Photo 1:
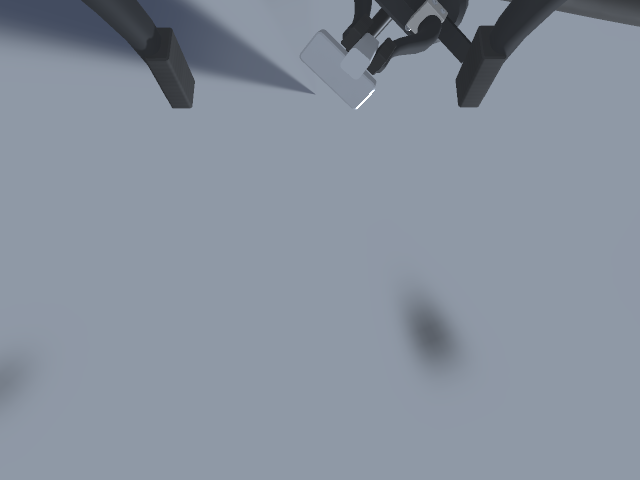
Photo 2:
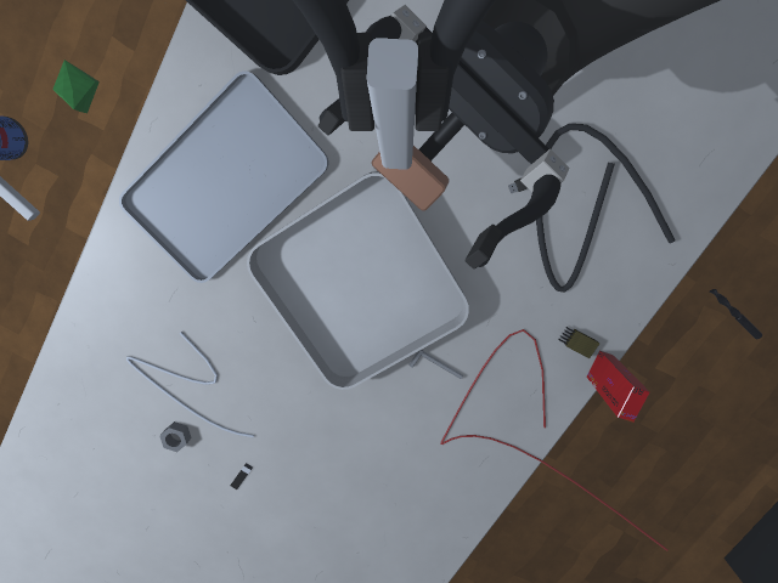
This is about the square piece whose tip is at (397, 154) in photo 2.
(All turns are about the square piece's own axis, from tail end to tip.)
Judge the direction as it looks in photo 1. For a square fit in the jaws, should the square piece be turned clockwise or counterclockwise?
clockwise
